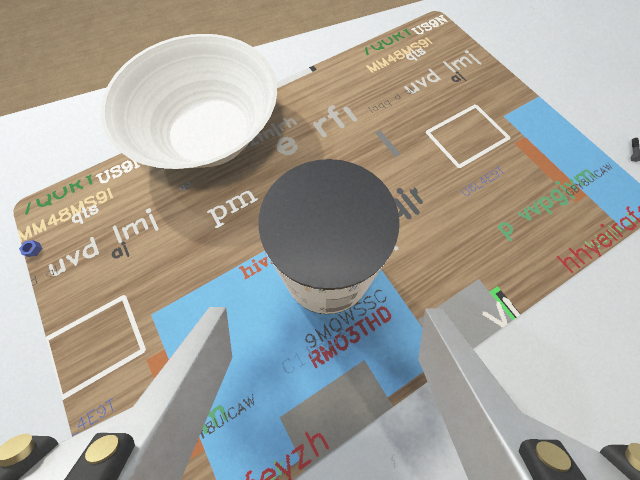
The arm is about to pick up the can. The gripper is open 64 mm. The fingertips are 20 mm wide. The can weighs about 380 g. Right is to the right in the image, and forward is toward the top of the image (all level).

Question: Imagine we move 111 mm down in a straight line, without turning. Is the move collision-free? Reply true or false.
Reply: true
